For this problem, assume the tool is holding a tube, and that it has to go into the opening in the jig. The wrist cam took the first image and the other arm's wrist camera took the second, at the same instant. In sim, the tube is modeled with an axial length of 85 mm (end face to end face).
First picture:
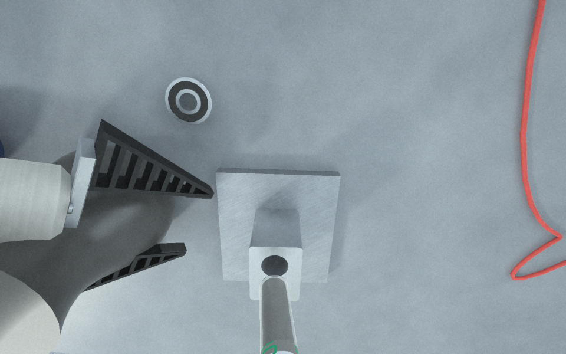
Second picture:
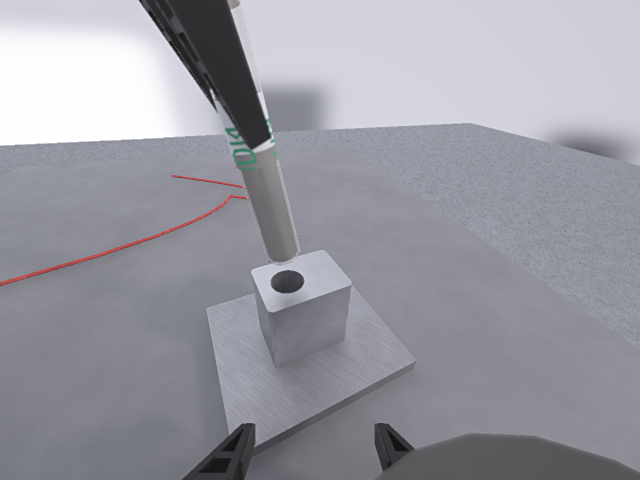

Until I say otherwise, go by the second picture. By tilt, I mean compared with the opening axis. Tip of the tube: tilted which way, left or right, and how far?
10° to the right
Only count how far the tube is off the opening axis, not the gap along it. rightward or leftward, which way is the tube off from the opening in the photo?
leftward
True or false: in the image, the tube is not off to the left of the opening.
False
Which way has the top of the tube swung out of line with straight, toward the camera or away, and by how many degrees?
Away from the camera, 2°
